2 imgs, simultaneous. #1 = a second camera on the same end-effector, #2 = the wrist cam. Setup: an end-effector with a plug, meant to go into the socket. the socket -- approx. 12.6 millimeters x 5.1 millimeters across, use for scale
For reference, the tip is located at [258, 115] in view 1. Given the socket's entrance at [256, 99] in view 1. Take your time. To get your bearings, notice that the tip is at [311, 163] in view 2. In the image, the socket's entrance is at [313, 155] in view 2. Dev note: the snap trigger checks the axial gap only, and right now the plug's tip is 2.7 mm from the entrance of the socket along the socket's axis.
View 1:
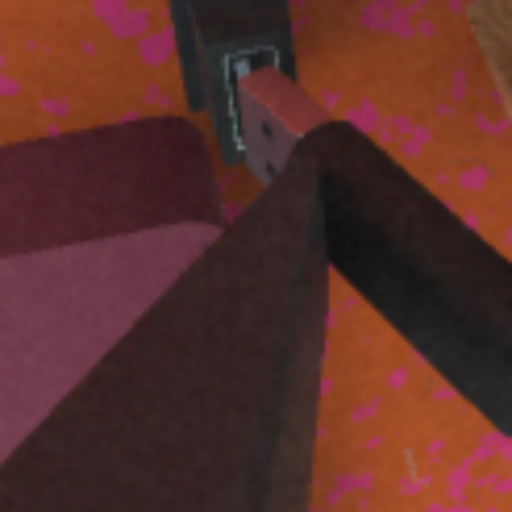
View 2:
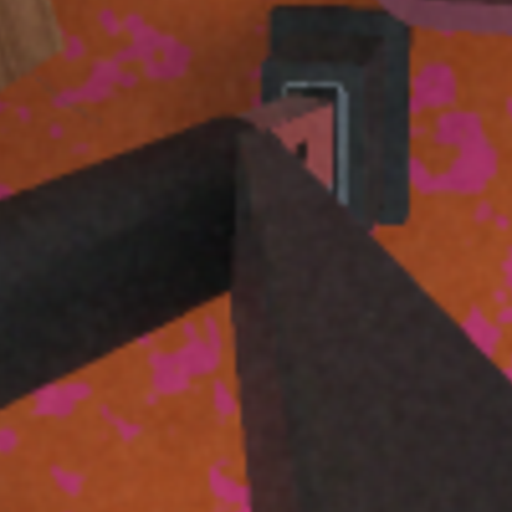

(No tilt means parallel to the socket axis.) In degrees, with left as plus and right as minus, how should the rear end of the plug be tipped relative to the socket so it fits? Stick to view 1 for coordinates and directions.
+20°
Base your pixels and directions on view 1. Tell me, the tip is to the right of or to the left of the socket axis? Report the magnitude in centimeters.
0.03 cm left
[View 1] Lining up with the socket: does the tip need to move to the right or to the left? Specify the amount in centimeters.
0.03 cm right
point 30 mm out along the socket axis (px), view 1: [322, 295]
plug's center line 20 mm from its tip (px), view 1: [368, 219]
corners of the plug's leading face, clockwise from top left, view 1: [235, 77], [272, 61], [280, 150], [245, 166]
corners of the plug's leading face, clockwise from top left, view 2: [291, 93], [335, 101], [330, 233], [287, 223]
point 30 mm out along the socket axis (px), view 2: [239, 265]
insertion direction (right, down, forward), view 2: [0.29, -0.24, 0.93]
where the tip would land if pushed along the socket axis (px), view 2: [316, 155]
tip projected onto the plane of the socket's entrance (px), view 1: [253, 100]
